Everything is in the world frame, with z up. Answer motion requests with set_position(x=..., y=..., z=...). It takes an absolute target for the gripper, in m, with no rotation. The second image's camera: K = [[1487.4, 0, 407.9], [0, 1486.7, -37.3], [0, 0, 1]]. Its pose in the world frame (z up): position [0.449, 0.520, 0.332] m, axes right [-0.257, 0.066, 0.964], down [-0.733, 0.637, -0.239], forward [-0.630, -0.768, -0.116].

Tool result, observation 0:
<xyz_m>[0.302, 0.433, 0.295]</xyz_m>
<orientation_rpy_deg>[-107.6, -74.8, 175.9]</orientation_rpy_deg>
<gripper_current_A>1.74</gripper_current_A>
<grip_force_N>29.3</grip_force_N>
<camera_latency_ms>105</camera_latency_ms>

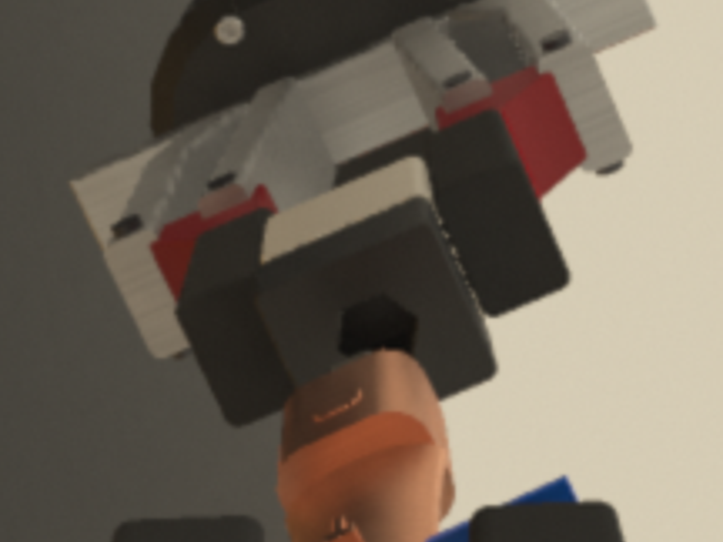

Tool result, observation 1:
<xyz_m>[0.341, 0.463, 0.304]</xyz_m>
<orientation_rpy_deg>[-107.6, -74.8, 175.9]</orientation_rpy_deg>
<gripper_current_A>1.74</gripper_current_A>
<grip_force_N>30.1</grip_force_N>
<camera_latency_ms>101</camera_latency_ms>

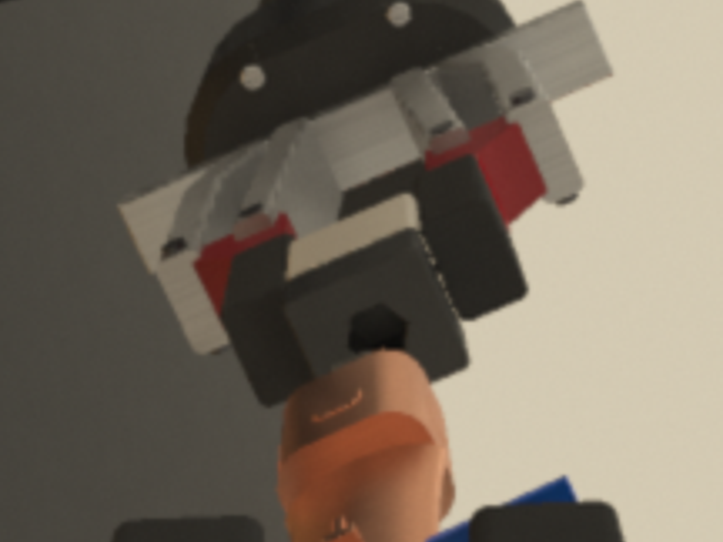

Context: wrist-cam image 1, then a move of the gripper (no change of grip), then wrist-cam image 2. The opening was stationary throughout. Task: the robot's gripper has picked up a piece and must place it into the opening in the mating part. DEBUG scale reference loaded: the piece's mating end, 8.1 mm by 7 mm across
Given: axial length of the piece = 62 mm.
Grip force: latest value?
30.1 N
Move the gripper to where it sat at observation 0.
set_position(x=0.302, y=0.433, z=0.295)
